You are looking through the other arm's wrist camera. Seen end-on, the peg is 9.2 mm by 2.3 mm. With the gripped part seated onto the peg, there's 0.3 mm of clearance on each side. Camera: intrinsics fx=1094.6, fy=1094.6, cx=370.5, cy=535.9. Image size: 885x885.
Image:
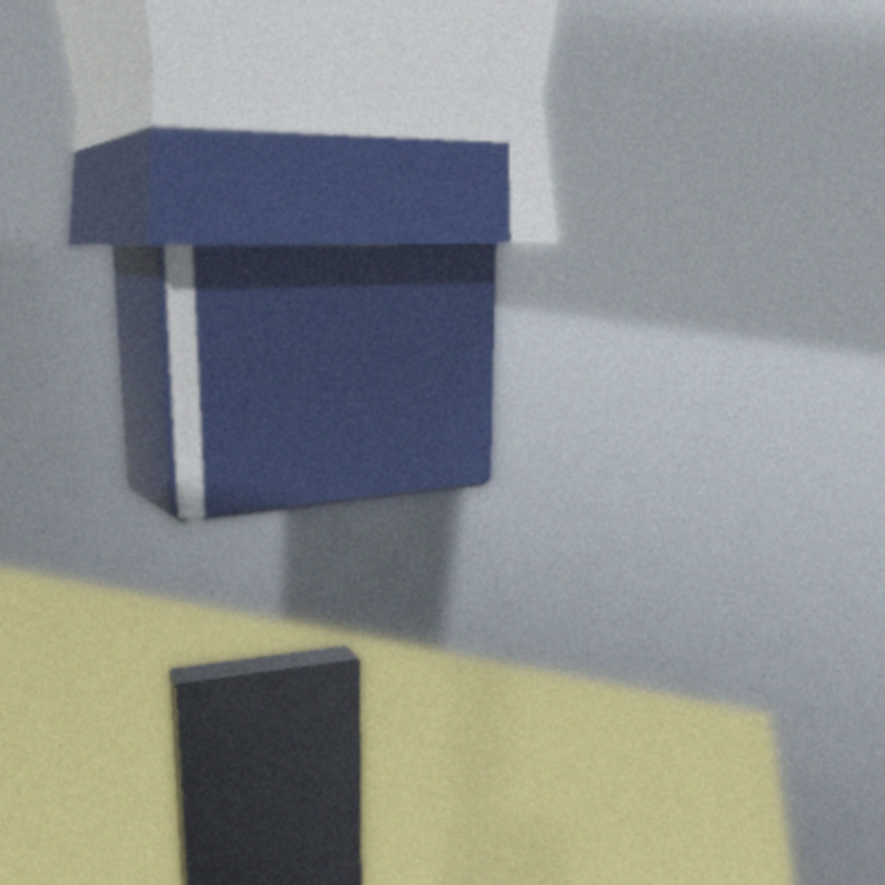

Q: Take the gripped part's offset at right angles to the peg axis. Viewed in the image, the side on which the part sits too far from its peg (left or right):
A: Right
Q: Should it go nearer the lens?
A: No
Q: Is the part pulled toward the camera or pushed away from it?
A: pulled
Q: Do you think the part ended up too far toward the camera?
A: Yes
